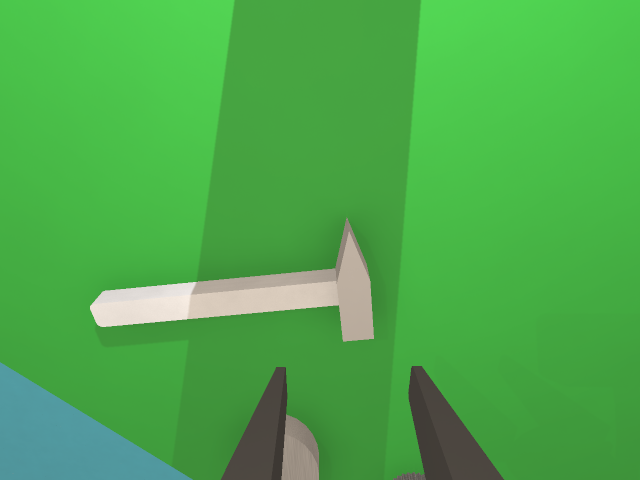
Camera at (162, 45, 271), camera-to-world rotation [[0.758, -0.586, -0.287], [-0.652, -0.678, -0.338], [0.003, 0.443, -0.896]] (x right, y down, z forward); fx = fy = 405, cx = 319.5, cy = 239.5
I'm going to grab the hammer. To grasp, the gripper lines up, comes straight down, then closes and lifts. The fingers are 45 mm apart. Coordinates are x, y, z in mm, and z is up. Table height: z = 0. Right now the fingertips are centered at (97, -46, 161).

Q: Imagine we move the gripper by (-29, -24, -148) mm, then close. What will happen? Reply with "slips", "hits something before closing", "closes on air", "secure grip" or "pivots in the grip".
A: hits something before closing
